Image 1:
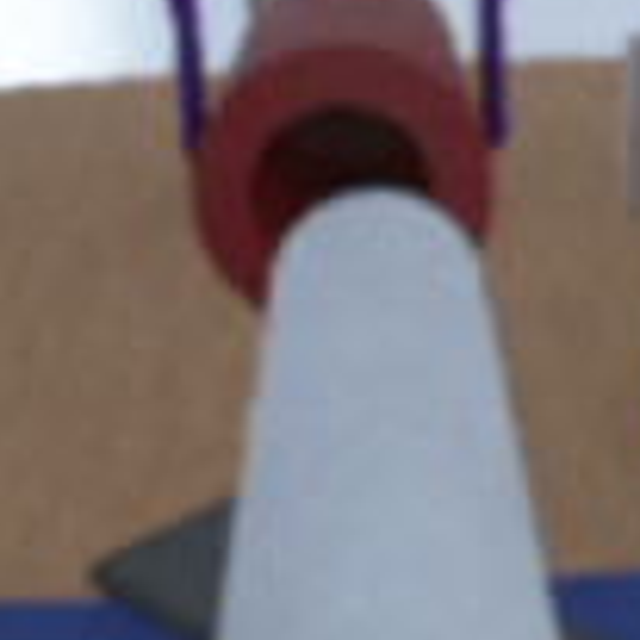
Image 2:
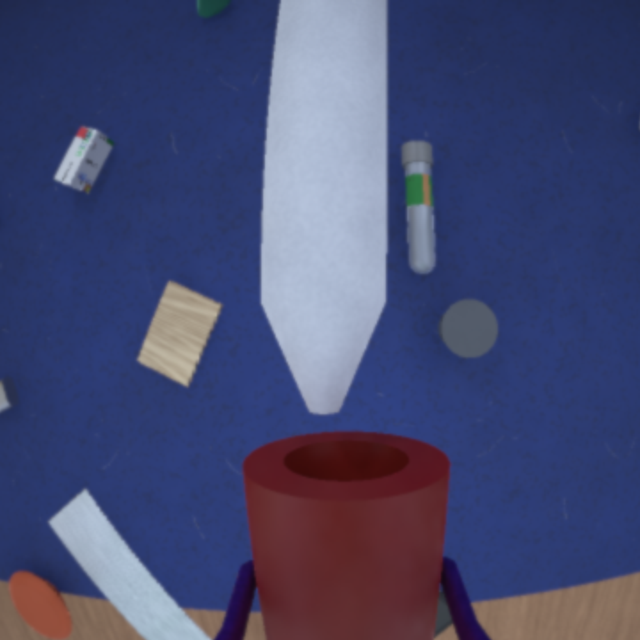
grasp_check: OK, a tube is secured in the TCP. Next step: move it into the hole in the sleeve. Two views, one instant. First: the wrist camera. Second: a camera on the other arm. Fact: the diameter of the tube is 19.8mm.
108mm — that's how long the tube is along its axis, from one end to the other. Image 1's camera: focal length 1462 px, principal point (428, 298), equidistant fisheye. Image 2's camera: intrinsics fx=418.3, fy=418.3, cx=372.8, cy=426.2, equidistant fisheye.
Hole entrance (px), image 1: (341, 193)
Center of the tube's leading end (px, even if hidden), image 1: (375, 232)
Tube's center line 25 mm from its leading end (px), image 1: (377, 321)
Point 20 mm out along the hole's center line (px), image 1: (339, 254)
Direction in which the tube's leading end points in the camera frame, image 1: [-0.04, -0.36, 0.93]
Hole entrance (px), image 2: (346, 458)
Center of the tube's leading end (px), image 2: (324, 410)
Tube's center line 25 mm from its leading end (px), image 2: (323, 257)
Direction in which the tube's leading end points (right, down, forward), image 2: [-0.01, 0.97, 0.25]
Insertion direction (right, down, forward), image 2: [-0.01, 0.97, 0.25]
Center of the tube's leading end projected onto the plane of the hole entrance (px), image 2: (325, 454)
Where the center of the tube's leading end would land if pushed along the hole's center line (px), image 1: (374, 210)
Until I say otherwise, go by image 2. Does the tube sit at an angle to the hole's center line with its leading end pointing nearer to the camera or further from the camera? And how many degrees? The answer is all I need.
0.0°
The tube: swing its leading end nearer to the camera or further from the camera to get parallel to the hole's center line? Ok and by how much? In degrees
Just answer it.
0.0°
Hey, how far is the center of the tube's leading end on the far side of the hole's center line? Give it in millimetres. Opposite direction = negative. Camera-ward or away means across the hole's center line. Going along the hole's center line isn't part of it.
2.2
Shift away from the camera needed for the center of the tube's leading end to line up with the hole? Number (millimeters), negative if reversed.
-2.2
